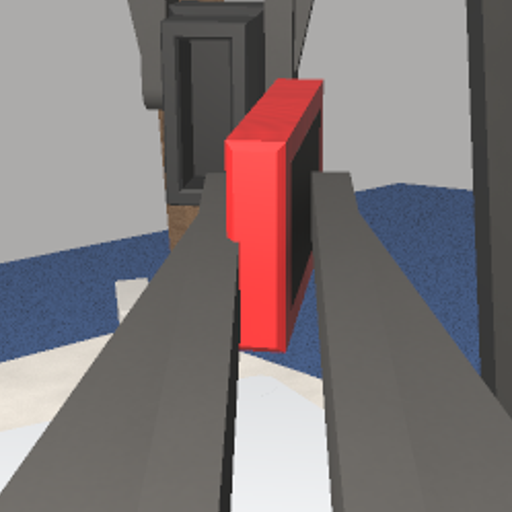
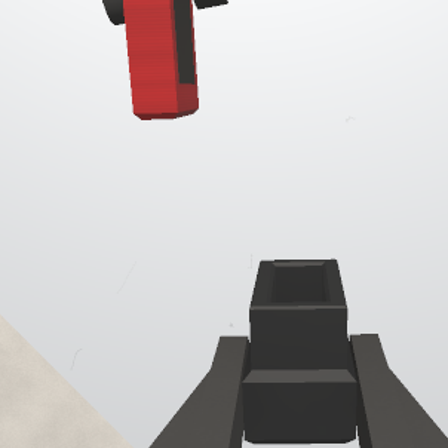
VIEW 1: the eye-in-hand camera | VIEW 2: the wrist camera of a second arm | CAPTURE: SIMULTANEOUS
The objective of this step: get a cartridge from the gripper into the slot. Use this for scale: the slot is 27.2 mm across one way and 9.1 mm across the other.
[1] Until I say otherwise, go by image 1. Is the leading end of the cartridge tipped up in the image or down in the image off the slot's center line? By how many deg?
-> 0°
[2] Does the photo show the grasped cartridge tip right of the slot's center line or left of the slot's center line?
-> right
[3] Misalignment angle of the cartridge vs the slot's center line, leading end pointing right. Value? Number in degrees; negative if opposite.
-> 0
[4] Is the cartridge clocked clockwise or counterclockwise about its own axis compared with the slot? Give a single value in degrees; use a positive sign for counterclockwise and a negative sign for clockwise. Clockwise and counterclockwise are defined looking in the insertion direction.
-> 0
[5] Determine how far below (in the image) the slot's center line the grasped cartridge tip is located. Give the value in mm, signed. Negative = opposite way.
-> 0.1
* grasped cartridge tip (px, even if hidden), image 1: x=300, y=160
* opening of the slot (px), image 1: x=204, y=117
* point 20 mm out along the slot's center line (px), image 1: x=177, y=142
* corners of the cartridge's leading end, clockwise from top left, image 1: x=285, y=83, x=317, y=84, x=316, y=233, x=285, y=232
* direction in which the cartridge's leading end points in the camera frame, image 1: [0.15, -0.28, 0.95]
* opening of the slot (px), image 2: x=298, y=280
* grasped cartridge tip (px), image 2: x=169, y=116
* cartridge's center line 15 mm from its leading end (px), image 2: x=162, y=17
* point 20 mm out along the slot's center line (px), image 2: x=296, y=164
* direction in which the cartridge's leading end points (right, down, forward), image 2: [0.02, 0.94, 0.34]
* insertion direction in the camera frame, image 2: [0.02, 0.94, 0.34]
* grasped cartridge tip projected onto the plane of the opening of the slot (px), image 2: x=181, y=281
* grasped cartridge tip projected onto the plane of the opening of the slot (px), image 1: x=321, y=121
